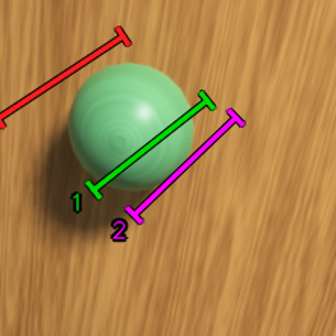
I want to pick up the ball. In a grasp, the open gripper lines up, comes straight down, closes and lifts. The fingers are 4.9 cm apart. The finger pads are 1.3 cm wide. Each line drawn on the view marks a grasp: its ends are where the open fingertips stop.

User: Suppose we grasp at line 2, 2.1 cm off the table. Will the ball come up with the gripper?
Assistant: No.
